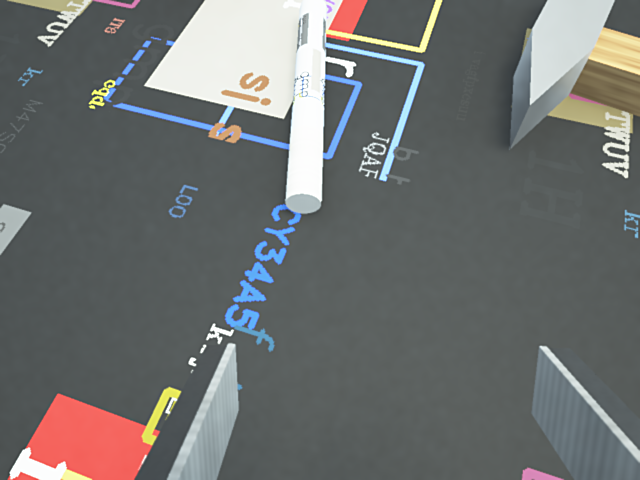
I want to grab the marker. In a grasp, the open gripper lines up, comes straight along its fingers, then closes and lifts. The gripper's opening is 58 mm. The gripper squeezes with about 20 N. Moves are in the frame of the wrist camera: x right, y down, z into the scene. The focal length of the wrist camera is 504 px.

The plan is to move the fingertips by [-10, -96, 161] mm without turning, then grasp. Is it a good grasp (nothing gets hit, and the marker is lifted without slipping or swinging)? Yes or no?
Yes

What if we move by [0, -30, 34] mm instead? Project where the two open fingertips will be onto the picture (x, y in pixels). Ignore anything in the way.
[258, 229] and [479, 229]

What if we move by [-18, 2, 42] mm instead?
[198, 343] and [404, 345]

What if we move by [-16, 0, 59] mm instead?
[216, 325] and [401, 327]

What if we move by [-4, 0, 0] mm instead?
[218, 376] and [515, 379]

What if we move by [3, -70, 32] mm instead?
[269, 74] and [494, 73]

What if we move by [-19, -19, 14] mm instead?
[163, 275] and [422, 276]

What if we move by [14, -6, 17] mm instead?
[307, 330] and [561, 332]

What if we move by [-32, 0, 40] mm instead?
[144, 338] and [355, 339]
